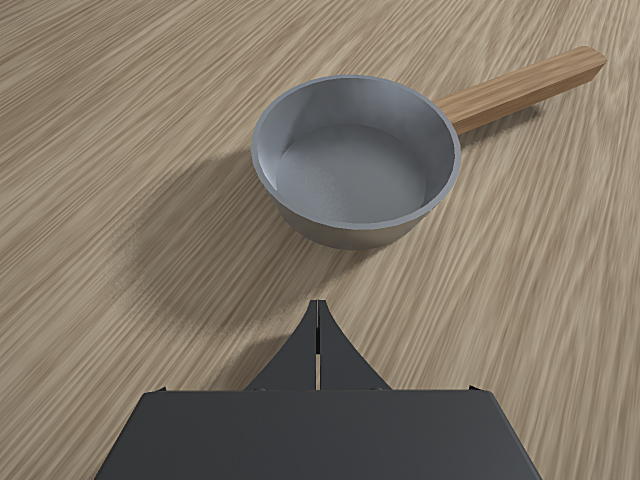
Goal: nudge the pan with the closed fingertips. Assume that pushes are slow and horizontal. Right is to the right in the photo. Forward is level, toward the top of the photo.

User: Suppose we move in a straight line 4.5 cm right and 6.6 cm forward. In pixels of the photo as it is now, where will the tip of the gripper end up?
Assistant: (392, 205)

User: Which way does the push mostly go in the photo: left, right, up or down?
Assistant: up

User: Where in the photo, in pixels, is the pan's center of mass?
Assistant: (372, 158)

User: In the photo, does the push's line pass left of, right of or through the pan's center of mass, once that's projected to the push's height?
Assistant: Right of it

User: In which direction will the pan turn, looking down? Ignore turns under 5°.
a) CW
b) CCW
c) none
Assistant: b
